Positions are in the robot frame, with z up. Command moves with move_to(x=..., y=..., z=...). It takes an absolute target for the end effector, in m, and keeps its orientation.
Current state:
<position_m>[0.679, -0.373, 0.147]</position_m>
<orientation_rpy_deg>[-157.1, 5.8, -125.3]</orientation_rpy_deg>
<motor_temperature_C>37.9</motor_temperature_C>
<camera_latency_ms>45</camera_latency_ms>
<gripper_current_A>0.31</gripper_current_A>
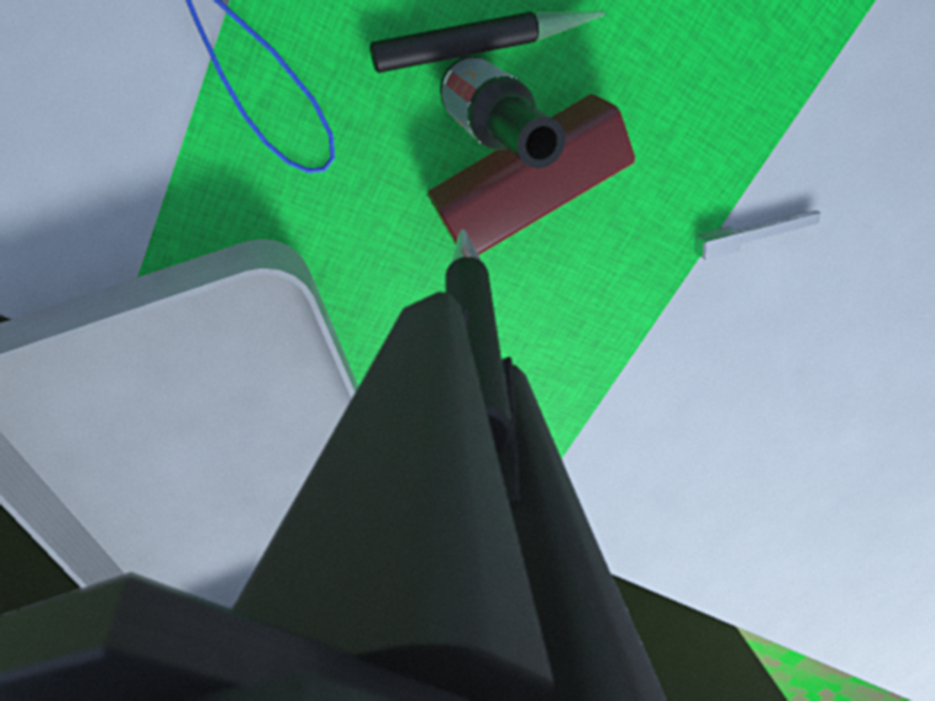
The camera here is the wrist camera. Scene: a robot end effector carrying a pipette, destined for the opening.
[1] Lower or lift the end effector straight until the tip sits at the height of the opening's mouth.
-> move_to(x=0.679, y=-0.373, z=0.128)
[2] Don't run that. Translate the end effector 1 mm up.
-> move_to(x=0.679, y=-0.373, z=0.148)
